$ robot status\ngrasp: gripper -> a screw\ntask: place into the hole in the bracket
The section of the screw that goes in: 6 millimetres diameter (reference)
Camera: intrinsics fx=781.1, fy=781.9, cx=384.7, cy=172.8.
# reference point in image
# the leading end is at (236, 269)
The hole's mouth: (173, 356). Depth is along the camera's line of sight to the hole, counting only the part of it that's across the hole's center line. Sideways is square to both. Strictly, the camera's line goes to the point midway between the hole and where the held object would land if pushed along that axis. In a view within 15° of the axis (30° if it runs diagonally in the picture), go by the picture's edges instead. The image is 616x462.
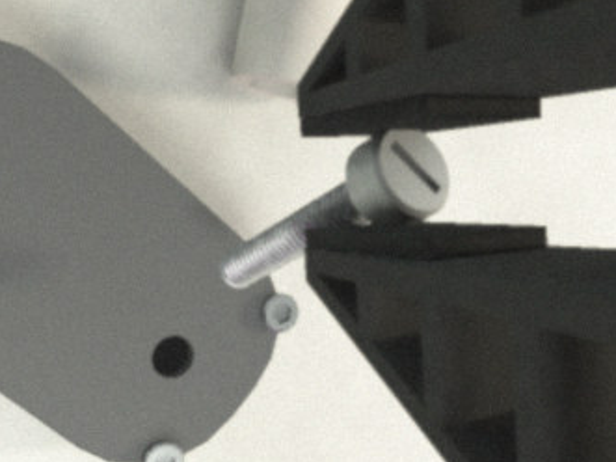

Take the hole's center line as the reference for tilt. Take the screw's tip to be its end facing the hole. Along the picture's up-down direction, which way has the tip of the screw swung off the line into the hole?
Downward
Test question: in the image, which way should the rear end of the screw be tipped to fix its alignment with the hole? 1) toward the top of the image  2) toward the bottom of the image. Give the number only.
2
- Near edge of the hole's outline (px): (153, 349)
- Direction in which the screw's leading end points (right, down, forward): [-0.61, 0.36, 0.71]
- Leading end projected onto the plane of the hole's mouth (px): (209, 263)
